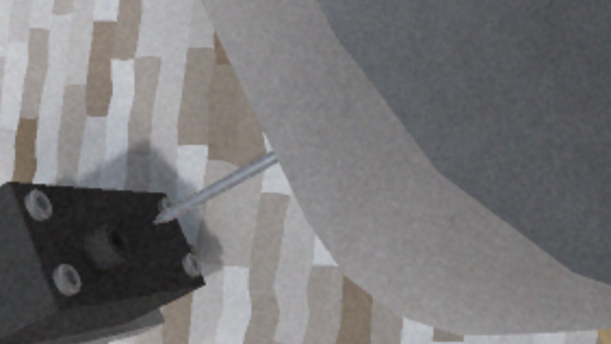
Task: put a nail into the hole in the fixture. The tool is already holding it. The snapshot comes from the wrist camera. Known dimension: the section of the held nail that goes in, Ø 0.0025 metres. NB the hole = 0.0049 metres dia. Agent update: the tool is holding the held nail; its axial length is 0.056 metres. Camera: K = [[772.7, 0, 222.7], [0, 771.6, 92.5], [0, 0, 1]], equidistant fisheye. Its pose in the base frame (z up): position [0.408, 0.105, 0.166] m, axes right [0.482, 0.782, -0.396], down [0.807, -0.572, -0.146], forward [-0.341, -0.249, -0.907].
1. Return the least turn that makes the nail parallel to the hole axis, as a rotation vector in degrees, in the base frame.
[0, 0, 0]
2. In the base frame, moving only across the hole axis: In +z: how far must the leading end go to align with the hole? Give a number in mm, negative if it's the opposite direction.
-0.5
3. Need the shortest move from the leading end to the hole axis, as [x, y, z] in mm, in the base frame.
[-0.3, 0.0, -0.5]
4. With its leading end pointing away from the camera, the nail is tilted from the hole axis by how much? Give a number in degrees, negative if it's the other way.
0
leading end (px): (152, 223)
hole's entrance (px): (118, 240)
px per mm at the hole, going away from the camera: 2.3
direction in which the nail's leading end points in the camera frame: [-0.83, 0.49, 0.28]
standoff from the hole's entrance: 8.9 mm
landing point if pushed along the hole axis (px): (118, 242)
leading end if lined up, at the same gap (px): (153, 222)
